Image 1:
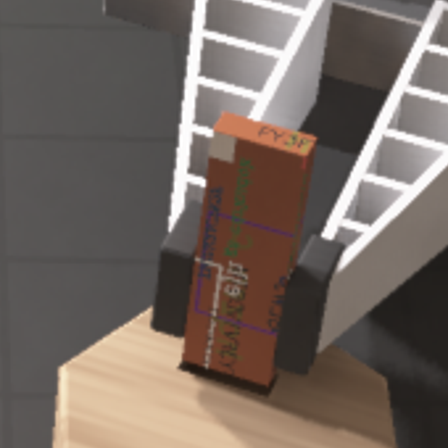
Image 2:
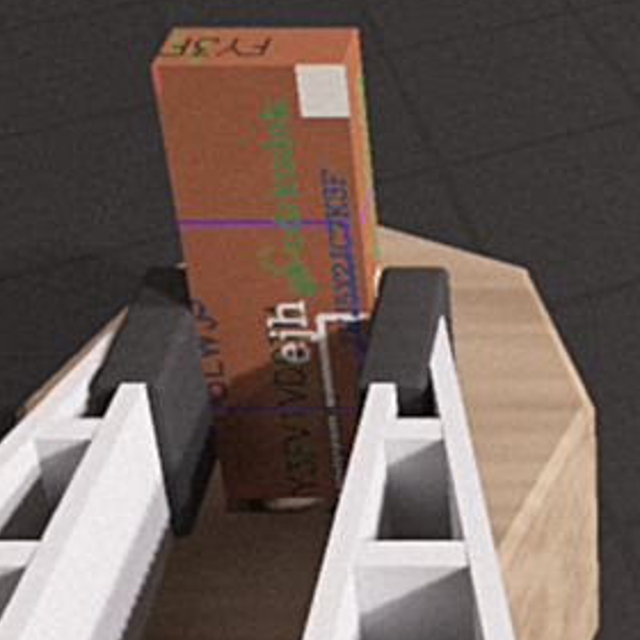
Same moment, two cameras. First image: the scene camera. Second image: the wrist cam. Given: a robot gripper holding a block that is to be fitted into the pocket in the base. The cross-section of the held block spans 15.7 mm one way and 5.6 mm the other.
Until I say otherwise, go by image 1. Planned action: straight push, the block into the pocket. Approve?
Yes. It's lined up and straight, so guide it straight in.
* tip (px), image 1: [230, 363]
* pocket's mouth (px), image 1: [228, 371]
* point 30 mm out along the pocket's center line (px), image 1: [248, 236]
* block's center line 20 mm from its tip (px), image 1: [243, 274]
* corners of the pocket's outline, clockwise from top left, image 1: [189, 346], [280, 374], [268, 397], [176, 369]
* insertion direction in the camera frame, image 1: [-0.03, 0.69, 0.73]
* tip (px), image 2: [313, 475]
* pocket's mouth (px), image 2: [316, 484]
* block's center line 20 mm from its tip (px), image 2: [292, 316]
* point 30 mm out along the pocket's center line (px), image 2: [284, 241]
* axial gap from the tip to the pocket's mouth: 1.6 mm
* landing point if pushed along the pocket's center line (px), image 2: [315, 487]
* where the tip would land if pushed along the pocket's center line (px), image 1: [229, 370]
